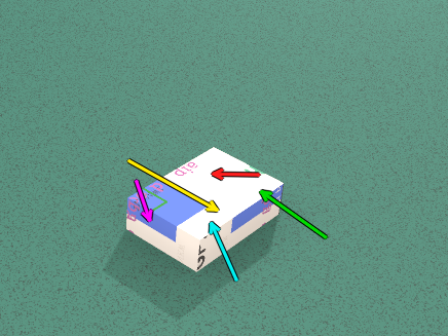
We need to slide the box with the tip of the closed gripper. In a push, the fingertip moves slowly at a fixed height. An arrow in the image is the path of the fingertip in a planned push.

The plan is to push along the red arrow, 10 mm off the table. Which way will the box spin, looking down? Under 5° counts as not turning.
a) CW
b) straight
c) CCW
c
